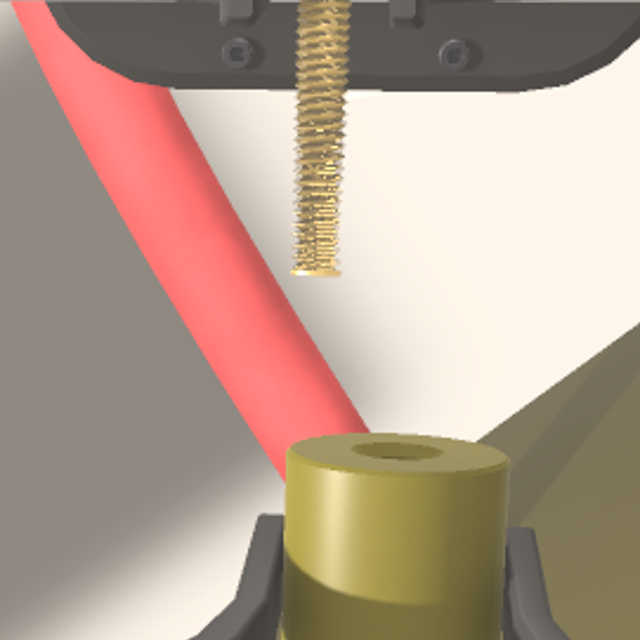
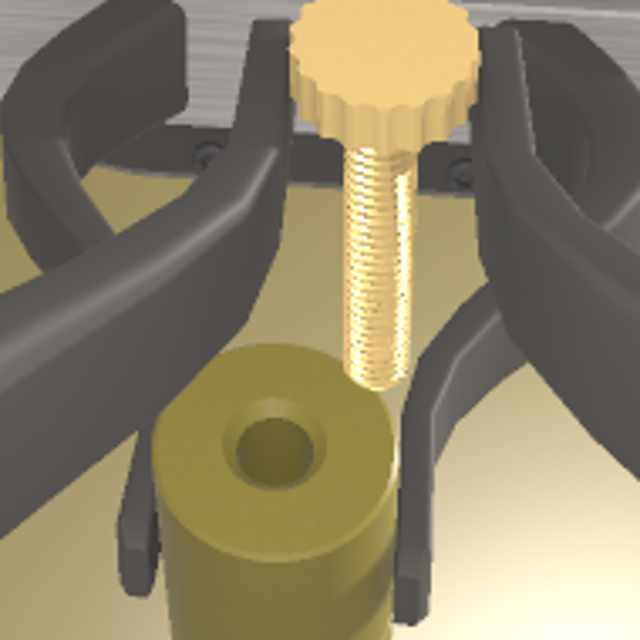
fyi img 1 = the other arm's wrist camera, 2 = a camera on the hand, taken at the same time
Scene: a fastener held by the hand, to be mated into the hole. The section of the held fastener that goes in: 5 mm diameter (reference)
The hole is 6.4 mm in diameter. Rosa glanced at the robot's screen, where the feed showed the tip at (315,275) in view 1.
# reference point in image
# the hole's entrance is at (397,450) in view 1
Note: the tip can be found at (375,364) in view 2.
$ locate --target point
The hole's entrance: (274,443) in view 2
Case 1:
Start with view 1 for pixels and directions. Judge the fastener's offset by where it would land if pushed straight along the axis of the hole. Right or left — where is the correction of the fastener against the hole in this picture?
Right

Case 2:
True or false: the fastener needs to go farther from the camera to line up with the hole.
False

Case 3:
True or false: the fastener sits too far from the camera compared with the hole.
True
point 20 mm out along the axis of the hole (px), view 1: (406,231)
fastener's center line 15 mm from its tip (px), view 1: (320,110)
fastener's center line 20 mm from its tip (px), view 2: (380,181)
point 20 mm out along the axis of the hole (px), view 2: (269,286)
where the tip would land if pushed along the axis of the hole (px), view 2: (373,485)
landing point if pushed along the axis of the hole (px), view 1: (310,441)

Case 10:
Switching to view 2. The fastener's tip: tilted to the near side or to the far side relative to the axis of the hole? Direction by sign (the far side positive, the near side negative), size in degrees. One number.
0.0
